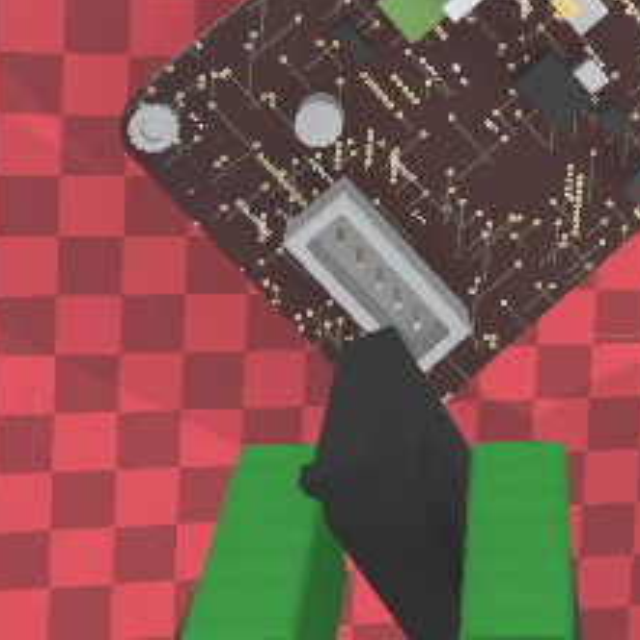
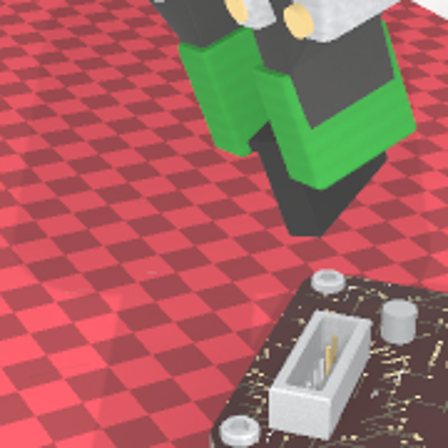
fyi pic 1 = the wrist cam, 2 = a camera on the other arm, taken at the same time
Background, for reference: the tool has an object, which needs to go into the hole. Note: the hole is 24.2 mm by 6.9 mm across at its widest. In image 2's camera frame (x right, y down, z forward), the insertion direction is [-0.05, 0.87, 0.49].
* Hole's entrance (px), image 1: (379, 289)
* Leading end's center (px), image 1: (414, 408)
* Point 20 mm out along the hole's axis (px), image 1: (381, 354)
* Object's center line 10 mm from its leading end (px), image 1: (404, 484)
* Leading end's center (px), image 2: (340, 197)
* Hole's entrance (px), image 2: (322, 352)
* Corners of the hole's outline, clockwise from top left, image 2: (323, 315), (358, 322), (322, 391), (284, 384)
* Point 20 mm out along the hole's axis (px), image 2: (327, 255)
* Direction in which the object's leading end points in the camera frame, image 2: [0.28, 0.81, 0.52]
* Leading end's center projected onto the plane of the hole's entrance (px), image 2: (331, 361)
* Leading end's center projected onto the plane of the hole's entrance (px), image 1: (403, 290)

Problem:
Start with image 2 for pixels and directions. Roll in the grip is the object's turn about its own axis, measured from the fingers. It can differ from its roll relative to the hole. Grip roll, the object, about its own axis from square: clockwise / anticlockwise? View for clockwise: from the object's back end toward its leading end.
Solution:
Anticlockwise

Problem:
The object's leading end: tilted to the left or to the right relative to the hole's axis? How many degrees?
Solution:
19° right

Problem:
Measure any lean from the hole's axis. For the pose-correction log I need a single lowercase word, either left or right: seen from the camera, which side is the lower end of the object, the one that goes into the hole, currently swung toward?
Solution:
right

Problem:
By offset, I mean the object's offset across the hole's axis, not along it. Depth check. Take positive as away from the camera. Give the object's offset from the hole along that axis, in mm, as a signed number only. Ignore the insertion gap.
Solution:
-3.0

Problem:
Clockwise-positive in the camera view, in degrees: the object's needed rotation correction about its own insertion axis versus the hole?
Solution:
-15°

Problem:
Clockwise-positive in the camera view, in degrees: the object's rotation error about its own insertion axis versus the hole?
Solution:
15°

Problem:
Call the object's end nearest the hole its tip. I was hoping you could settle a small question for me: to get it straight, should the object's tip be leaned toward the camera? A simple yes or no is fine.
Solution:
Yes

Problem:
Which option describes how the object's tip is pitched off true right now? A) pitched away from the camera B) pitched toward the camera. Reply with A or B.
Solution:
A

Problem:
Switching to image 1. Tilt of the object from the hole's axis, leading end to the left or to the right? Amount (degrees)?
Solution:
9° right

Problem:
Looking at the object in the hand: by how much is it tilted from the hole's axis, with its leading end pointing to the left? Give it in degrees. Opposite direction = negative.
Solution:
-9

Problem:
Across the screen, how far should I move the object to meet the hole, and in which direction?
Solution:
3.4 mm to the left

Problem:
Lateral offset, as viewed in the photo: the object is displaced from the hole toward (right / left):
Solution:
Right
